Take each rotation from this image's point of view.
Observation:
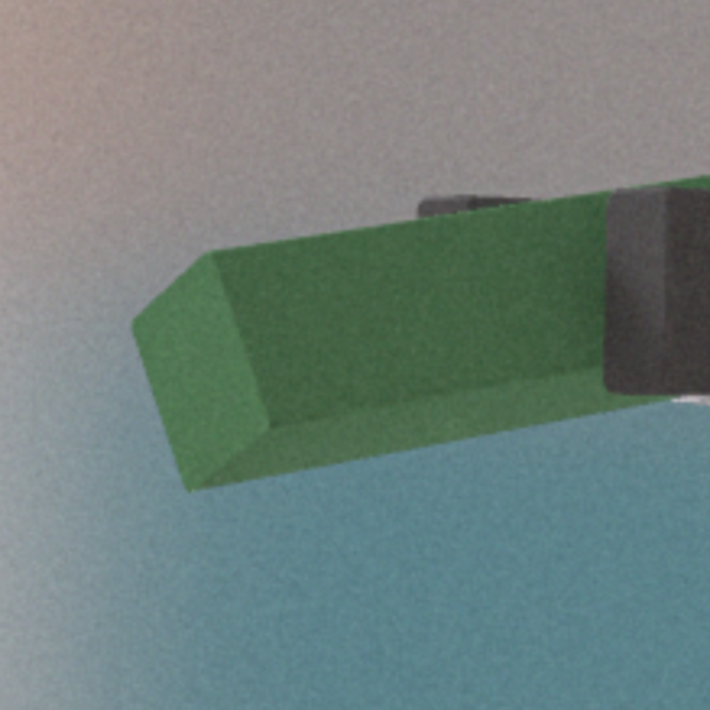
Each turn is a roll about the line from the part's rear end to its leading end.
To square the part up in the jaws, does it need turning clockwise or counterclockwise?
Clockwise
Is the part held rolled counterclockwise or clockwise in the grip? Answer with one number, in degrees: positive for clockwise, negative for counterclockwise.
-23
